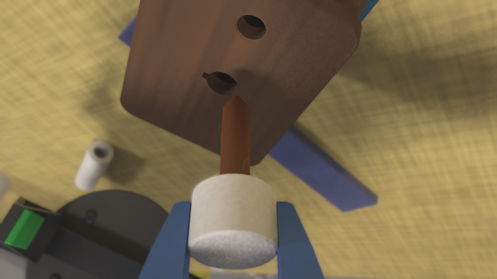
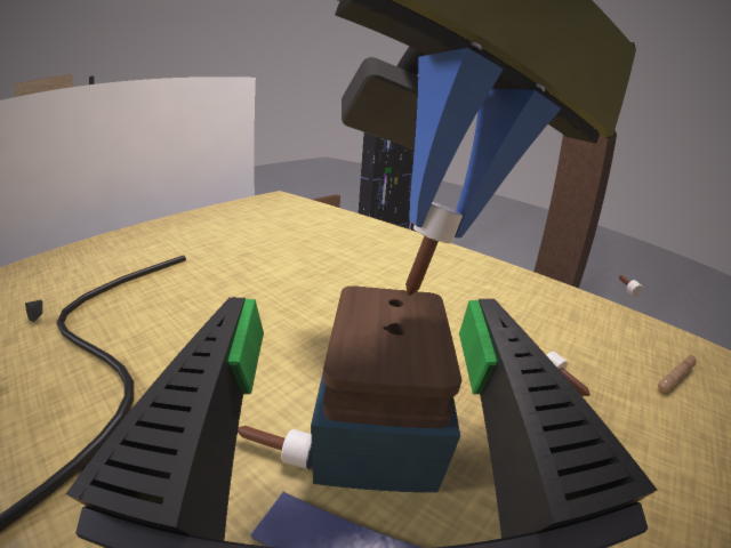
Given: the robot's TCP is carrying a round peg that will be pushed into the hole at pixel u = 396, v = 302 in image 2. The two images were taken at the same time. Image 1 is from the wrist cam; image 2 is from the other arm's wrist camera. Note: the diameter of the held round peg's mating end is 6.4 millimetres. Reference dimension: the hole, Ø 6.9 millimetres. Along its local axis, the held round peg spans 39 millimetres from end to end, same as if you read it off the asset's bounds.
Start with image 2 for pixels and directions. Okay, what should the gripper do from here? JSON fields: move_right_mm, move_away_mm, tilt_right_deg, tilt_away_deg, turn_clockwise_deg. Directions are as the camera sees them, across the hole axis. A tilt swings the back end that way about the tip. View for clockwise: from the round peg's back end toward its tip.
{"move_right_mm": -5.2, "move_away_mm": 11.1, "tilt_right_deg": -13, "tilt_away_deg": -8, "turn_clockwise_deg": 0}

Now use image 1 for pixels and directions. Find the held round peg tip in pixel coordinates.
[236, 98]

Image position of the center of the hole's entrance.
[250, 28]

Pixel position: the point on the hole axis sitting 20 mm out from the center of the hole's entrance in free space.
[224, 88]

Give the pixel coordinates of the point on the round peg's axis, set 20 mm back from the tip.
[234, 166]

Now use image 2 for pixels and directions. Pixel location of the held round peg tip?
[409, 294]

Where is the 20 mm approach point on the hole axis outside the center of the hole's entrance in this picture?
[401, 263]

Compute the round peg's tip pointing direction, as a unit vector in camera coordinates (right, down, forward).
[-0.32, 0.89, 0.32]

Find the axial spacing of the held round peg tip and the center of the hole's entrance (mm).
11.2

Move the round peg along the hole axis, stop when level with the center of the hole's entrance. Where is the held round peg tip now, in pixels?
[405, 316]

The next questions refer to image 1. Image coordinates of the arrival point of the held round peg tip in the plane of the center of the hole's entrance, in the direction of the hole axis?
[249, 66]
